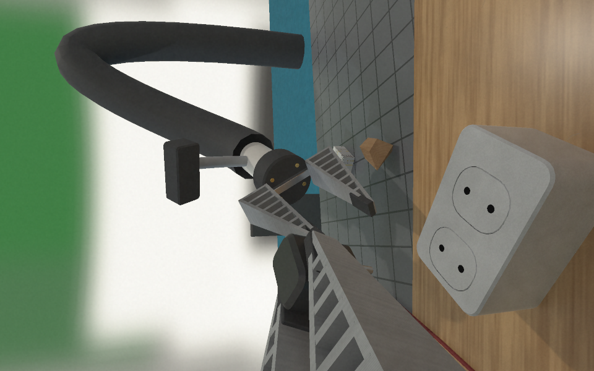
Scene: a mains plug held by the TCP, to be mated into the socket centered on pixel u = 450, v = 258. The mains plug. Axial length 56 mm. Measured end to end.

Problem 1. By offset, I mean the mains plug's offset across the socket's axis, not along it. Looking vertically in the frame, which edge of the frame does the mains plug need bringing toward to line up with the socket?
The top edge
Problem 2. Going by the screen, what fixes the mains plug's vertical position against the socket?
Bring it higher
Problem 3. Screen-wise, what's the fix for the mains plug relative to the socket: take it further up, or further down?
Take it further up on the screen.
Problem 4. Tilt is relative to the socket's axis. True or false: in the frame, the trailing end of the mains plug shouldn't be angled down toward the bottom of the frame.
False
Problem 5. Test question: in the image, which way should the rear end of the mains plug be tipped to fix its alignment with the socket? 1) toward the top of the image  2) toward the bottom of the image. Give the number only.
2
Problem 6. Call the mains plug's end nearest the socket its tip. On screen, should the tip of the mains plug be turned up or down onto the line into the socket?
up
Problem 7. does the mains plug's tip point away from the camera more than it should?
yes
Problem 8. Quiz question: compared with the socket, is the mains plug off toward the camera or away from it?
Toward it
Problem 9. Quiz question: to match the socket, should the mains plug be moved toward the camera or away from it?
Away from it
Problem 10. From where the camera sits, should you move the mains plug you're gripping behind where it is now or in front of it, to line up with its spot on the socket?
Behind
